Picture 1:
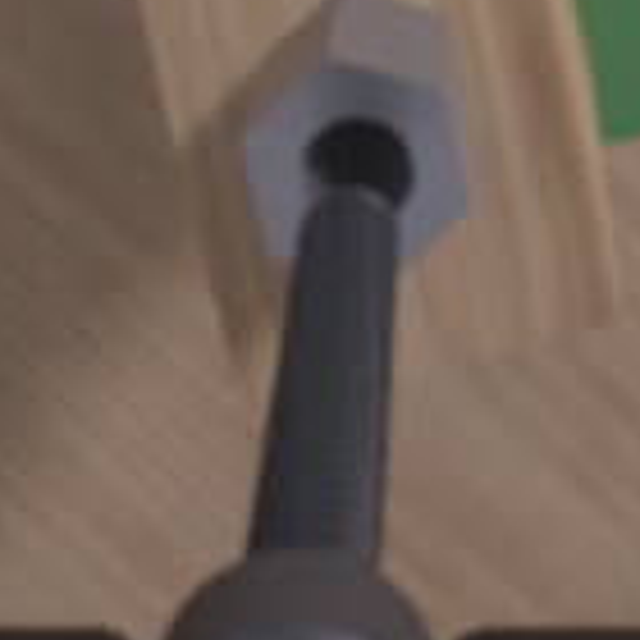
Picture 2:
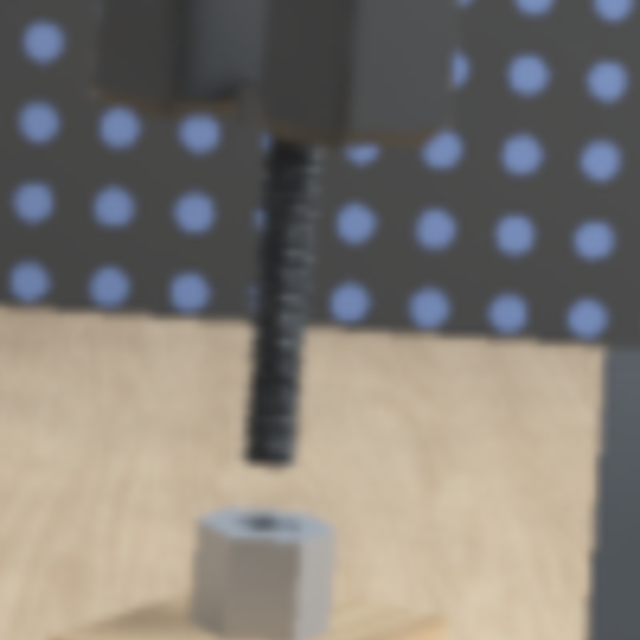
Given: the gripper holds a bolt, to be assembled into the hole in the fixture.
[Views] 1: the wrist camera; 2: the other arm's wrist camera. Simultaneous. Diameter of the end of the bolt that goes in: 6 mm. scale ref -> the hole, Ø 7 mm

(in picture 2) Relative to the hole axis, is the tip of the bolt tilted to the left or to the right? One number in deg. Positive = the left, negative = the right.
0
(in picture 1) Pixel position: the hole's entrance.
(356, 173)
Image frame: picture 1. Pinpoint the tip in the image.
(349, 235)
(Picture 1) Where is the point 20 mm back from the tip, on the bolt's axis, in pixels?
(323, 460)
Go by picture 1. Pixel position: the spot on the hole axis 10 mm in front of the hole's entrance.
(345, 262)
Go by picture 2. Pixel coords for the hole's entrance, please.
(266, 523)
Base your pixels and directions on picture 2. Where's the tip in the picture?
(268, 463)
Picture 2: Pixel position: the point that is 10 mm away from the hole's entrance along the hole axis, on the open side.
(274, 427)
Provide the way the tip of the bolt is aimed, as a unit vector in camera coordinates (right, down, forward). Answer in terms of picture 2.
[-0.07, 0.99, 0.15]
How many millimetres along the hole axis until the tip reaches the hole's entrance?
6.4 mm
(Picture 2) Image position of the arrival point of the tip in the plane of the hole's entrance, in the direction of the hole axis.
(264, 524)
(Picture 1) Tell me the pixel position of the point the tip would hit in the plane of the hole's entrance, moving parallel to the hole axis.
(356, 179)
